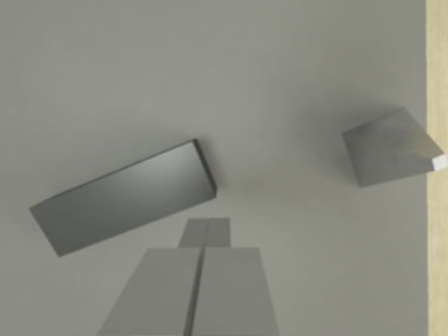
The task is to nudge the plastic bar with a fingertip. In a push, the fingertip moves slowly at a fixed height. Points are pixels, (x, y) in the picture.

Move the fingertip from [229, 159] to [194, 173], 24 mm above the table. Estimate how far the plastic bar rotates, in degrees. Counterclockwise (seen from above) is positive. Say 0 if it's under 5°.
0
